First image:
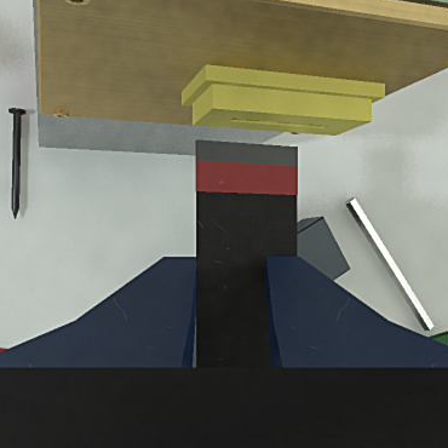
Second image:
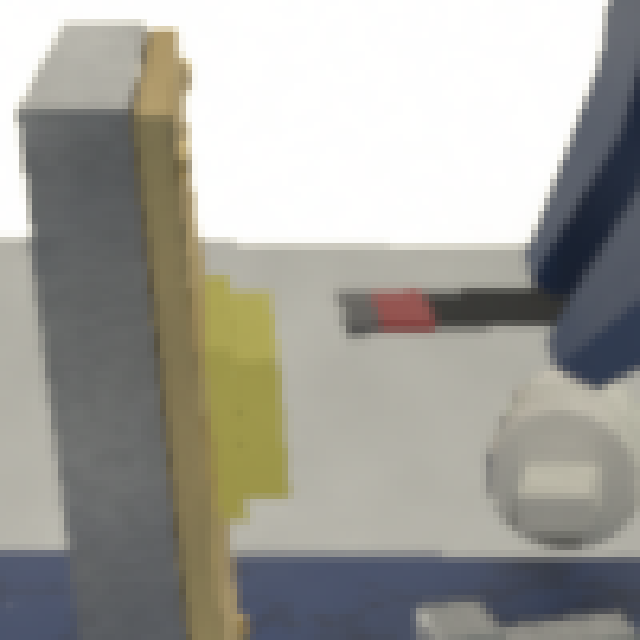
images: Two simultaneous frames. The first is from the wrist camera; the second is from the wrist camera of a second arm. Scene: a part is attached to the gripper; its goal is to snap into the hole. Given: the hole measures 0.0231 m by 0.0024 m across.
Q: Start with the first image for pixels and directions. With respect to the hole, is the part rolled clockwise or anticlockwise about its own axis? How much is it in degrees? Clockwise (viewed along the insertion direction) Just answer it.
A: clockwise, 2°
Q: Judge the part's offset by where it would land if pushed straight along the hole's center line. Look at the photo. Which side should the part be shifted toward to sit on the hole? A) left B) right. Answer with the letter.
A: B
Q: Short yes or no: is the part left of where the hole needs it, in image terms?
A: Yes
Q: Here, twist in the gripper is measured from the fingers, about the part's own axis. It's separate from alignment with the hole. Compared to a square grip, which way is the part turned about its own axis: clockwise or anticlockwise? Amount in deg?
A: clockwise, 20°
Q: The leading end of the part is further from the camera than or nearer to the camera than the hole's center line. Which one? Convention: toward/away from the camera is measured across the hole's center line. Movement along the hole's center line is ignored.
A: nearer
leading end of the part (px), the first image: (248, 143)
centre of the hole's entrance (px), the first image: (280, 123)
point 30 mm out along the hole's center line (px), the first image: (280, 254)
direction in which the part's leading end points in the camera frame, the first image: [0.00, -1.00, -0.01]
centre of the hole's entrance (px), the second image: (280, 389)
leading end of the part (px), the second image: (341, 312)
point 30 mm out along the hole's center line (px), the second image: (524, 378)
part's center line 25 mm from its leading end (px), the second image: (554, 305)
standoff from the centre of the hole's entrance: 7.5 mm
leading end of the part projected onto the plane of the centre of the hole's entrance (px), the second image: (274, 315)
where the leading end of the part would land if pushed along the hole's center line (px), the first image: (248, 106)
